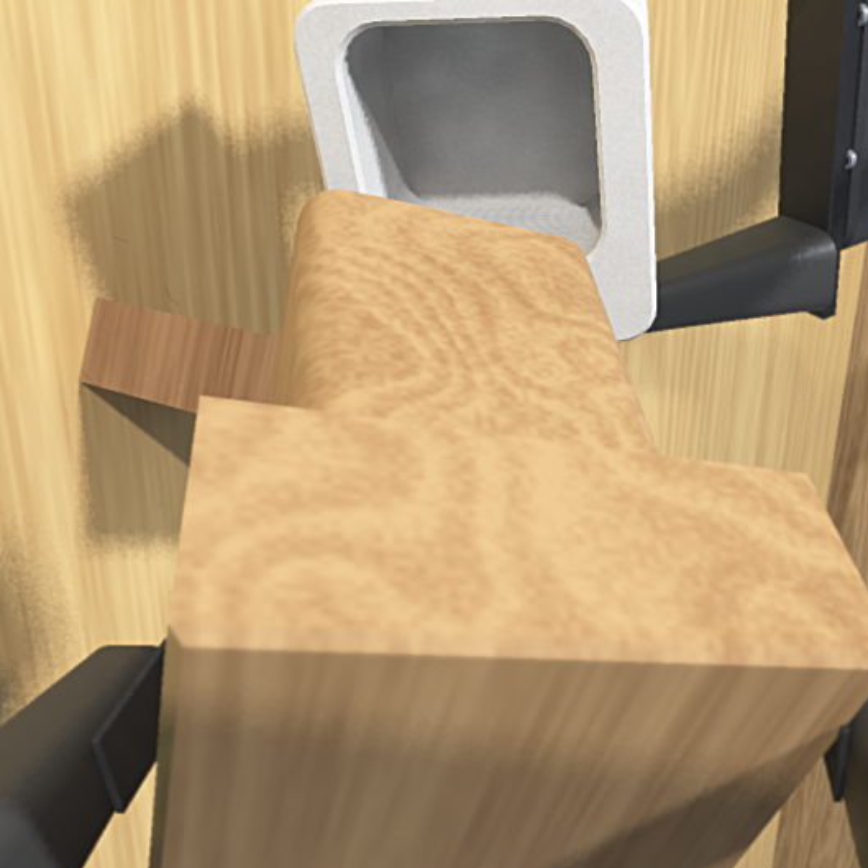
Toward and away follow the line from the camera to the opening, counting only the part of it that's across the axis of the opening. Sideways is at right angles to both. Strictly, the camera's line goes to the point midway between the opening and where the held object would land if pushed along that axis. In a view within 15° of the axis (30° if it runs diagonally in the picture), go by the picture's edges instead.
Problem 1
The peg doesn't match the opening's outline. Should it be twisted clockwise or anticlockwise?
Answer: anticlockwise
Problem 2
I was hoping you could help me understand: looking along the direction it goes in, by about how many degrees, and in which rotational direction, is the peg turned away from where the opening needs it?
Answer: 21° clockwise
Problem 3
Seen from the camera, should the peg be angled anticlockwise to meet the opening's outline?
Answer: Yes
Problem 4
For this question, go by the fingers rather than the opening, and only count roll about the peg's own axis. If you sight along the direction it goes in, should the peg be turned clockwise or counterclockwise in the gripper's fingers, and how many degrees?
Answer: Counterclockwise, 21 degrees
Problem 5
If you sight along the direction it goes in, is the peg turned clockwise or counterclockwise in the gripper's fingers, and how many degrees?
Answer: Clockwise, 21 degrees
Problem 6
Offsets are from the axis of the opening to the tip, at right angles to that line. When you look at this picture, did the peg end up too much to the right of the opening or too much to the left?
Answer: right
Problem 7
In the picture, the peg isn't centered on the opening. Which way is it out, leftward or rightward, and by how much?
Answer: Rightward, 3.5 mm
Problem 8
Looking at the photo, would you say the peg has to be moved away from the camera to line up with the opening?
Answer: No
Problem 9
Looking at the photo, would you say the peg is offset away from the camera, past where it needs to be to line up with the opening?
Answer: Yes
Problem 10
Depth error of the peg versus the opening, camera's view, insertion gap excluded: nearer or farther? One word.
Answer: farther
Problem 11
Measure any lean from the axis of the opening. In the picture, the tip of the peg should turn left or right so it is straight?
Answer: right
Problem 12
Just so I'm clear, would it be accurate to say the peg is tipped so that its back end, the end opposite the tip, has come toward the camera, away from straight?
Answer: No
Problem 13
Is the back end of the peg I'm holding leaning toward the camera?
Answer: No.
